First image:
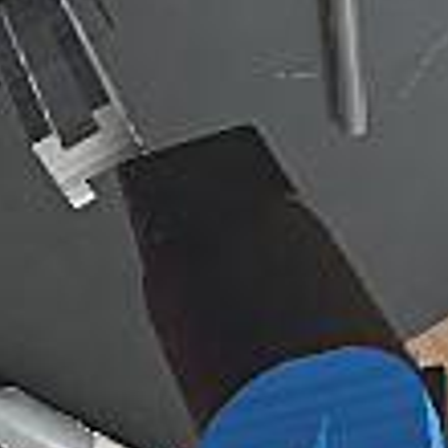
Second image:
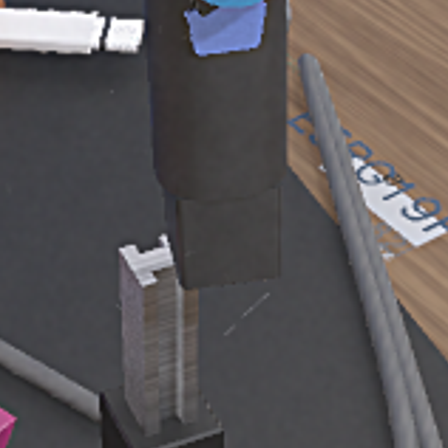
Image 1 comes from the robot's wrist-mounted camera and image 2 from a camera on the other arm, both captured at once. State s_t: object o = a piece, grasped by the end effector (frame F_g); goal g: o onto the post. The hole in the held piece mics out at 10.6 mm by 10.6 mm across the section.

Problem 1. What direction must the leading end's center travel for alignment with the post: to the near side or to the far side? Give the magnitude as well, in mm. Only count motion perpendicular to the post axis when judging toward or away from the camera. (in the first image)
8 mm to the near side
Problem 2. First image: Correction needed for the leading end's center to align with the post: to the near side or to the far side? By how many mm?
8 mm to the near side
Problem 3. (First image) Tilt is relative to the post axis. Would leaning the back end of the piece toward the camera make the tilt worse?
Yes
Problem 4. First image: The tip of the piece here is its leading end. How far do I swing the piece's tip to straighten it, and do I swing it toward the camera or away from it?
6°, toward the camera
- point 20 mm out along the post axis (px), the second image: (156, 169)
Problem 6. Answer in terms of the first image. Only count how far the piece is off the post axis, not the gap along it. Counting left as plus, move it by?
8 mm
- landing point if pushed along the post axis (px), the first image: (186, 177)
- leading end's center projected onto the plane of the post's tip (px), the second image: (222, 279)
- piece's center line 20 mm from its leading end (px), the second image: (219, 154)
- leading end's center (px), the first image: (200, 202)
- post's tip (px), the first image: (93, 155)
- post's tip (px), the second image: (158, 258)
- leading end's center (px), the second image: (222, 254)
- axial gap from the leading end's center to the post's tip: 6 mm
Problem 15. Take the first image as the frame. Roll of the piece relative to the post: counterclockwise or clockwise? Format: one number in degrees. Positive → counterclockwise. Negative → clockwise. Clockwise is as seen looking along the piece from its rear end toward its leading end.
-15
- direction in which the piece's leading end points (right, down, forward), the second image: [0.12, 0.80, 0.59]
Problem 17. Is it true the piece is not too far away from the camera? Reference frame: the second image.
Yes
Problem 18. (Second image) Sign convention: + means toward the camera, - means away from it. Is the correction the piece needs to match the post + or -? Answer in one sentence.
The correction is -.
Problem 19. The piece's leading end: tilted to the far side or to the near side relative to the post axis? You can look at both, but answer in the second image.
near side
